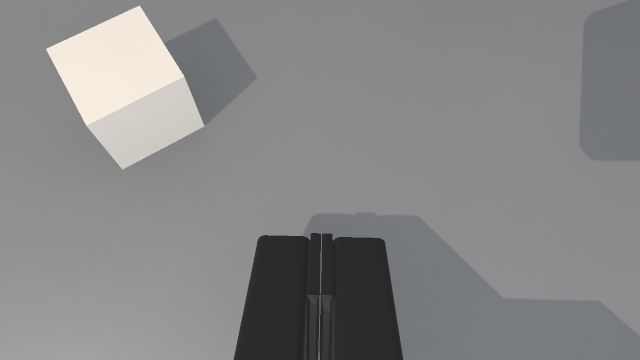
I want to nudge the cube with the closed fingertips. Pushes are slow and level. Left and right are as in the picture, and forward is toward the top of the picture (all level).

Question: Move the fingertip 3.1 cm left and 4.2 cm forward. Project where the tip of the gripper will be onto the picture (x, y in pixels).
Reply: (189, 96)

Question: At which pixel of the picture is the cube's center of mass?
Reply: (130, 90)

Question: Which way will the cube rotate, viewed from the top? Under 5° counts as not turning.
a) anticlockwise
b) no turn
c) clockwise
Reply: a
